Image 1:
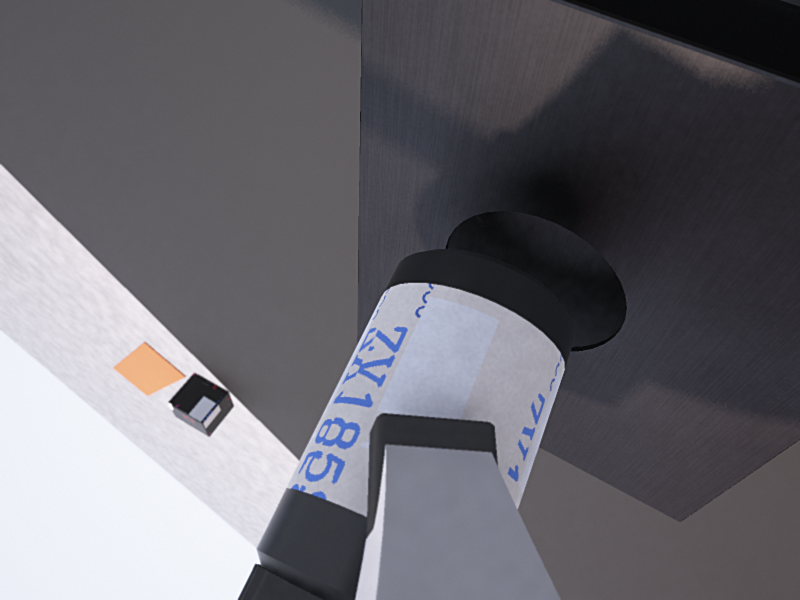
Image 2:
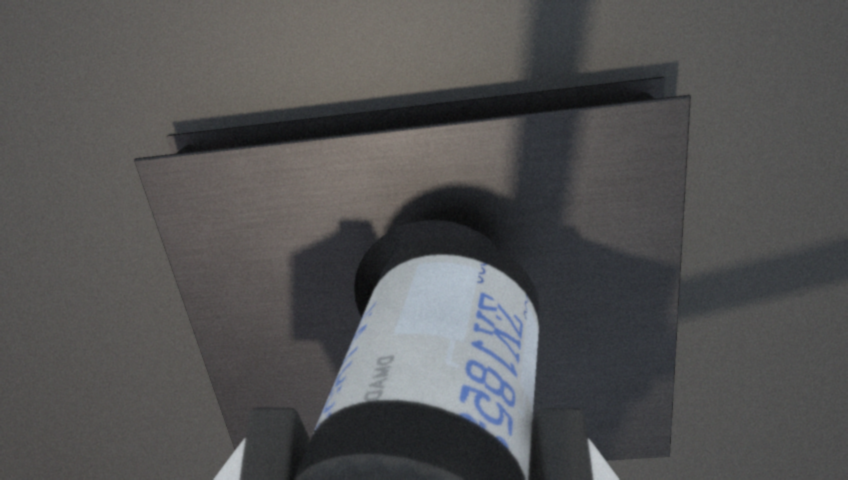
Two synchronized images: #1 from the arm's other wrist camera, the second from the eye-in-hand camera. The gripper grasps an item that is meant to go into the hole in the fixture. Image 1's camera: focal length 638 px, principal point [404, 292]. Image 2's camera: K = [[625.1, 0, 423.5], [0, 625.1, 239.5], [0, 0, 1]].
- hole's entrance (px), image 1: [530, 286]
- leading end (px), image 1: [485, 300]
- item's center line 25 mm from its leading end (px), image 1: [440, 407]
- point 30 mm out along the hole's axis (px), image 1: [473, 388]
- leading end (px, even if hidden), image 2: [458, 299]
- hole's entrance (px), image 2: [434, 293]
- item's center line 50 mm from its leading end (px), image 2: [415, 474]
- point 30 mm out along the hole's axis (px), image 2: [430, 362]
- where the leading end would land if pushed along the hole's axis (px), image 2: [457, 271]
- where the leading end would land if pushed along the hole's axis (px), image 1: [511, 256]
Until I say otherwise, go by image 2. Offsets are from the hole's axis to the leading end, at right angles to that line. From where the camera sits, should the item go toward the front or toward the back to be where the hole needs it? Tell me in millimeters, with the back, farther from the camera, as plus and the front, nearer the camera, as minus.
+7 mm
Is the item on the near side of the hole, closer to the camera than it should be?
Yes
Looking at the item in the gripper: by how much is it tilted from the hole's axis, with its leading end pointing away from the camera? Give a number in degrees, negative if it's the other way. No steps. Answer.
-7.5
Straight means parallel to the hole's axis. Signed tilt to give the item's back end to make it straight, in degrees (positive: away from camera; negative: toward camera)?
-7.5°
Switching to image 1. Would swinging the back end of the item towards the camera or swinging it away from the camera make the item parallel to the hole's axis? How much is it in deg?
towards, 9.1°
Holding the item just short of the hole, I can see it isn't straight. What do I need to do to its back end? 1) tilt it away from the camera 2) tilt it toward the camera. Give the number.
2
